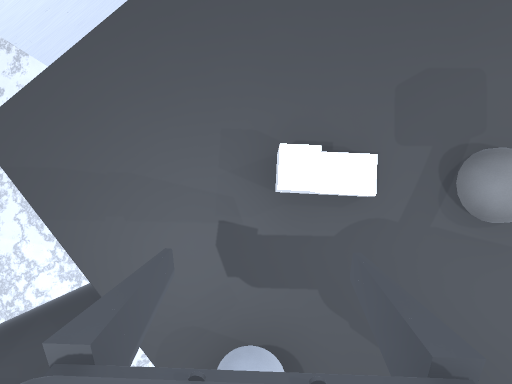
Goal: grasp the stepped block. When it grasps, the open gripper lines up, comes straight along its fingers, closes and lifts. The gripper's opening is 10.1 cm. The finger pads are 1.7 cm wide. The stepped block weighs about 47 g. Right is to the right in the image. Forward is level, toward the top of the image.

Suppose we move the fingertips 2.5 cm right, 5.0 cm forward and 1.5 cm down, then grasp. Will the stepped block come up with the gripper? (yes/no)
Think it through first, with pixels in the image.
Open fingertips: (221, 177) and (382, 179)
Their height above the table: 4.3 cm
Way in: clear.
Between the pads: nothing. They close 0.4 cm short of it.
Answer: no

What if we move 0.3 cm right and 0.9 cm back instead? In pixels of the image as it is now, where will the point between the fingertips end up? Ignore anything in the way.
(266, 279)

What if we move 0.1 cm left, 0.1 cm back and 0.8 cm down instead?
(260, 261)

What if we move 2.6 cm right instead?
(306, 263)
